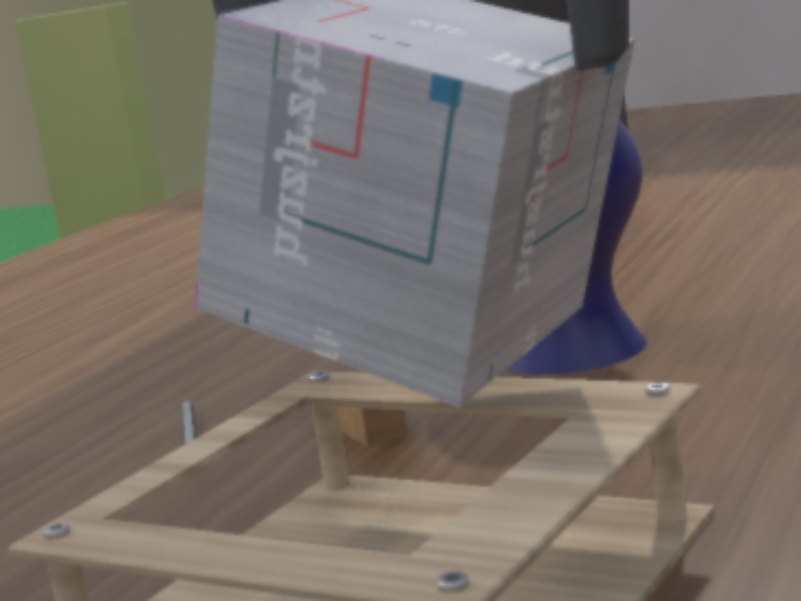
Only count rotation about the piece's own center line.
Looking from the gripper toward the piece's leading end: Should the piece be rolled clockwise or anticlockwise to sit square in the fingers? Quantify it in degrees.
5° anticlockwise
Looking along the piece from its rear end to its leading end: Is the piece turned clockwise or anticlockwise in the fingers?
clockwise
